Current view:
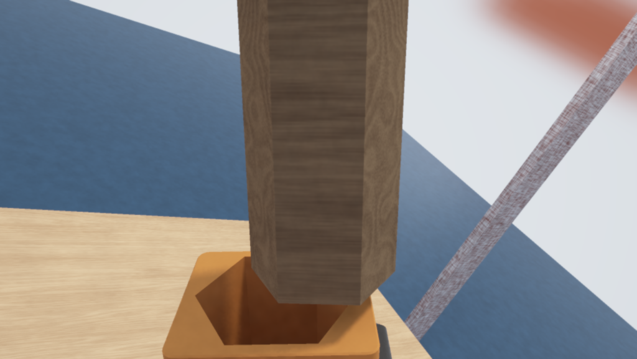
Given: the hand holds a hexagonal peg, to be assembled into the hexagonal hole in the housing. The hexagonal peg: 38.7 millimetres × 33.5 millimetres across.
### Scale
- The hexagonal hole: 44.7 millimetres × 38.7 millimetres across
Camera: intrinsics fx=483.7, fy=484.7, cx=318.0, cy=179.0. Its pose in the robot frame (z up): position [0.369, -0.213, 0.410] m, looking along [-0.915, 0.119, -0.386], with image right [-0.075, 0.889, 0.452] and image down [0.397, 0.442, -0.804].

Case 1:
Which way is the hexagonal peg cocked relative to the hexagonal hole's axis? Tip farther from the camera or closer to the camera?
closer
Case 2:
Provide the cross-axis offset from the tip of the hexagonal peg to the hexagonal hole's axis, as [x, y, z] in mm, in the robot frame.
[1.3, -11.2, -5.8]
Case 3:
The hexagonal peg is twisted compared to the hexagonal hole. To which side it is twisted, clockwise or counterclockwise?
Clockwise
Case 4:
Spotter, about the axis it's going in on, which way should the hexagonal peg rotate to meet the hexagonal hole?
Counterclockwise
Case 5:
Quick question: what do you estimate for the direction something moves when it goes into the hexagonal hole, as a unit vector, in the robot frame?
[0.00, 0.46, -0.89]
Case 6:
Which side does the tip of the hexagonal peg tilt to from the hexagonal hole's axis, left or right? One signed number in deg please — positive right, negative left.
0
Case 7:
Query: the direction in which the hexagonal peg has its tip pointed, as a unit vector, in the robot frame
[0.09, 0.46, -0.88]
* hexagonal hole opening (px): (276, 294)
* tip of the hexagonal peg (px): (322, 269)
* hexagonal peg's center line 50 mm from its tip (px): (322, 80)
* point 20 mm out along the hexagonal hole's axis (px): (273, 230)
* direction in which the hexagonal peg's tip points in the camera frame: [0.01, 0.95, 0.31]
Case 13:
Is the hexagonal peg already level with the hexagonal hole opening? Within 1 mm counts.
no
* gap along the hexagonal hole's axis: 0.78 cm
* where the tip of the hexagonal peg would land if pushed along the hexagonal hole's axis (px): (322, 293)
